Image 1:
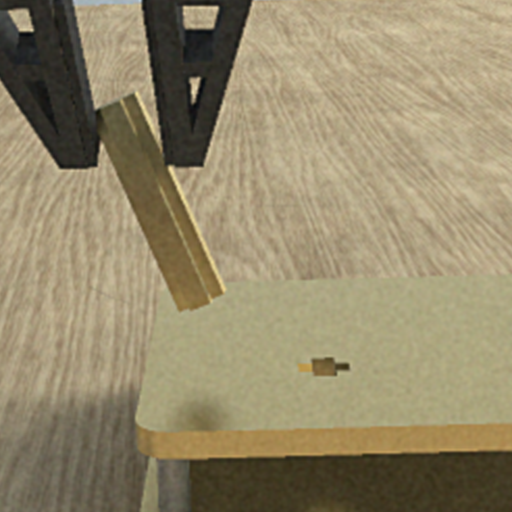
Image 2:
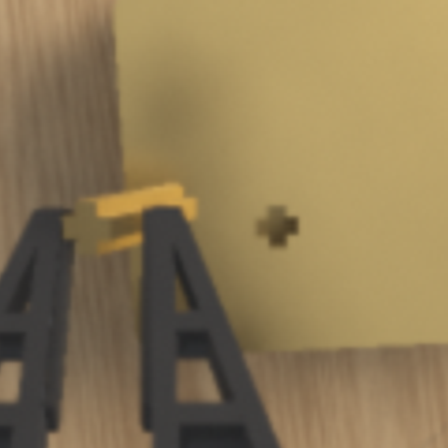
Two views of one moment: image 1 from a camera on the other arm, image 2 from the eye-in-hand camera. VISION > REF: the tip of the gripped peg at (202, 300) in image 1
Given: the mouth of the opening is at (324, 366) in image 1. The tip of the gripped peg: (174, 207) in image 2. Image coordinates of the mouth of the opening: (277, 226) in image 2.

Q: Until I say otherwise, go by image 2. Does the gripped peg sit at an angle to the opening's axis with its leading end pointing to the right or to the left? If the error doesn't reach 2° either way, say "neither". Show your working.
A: Leading end at (174, 207)
30 mm back along its center line: (106, 223)
If it were straight, that would be at (175, 228)
The difference has a component of 69.5 px to the left
At about 6.24 px/mm, that's 69.5 / 6.24 = 11.1 mm
Its tail end leans asin(11.1 / 30) = 22° that way, so its leading end points to the right
=> Right
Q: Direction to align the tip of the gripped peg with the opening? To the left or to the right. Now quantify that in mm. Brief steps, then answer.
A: Leading end at (174, 207), opening at (277, 226)
Gap along the axis ≈ 10.2 mm
Pushed straight in, it lands at (174, 202)
Its miss has a component of 102.7 px to the left
Scale that way ≈ 4.99 px/mm
Offset = 102.7 / 4.99 = 20.6 mm
=> Right, 20.6 mm
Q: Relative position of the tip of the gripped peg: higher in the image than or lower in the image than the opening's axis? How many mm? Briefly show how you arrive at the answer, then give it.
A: Leading end at (174, 207), opening at (277, 226)
Gap along the axis ≈ 10.2 mm
Pushed straight in, it lands at (174, 202)
Its miss has a component of 23.7 px toward the top of the picture
Scale that way ≈ 4.94 px/mm
Offset = 23.7 / 4.94 = 4.8 mm
=> Higher, 4.8 mm
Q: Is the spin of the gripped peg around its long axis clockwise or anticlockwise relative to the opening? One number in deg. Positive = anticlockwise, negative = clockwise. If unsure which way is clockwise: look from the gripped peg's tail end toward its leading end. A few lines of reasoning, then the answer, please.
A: Across its leading end, its midline runs from (174, 185) to (175, 229)
Matched to the opening, that would run from (173, 185) to (176, 229)
So it's rolled about 2° clockwise
=> -2
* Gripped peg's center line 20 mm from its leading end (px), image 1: (155, 194)
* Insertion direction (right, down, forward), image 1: [0.03, 0.98, 0.20]
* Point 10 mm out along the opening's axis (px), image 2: (283, 233)
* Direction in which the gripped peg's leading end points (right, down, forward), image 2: [0.43, -0.03, 0.90]
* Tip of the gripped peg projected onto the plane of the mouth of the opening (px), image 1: (204, 357)
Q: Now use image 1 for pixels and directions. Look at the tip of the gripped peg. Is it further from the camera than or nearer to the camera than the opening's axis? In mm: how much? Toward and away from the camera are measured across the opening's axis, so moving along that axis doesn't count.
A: Further, 6.1 mm
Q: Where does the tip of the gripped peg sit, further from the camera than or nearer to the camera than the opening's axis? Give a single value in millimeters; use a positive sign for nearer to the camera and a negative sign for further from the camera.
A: -6.1
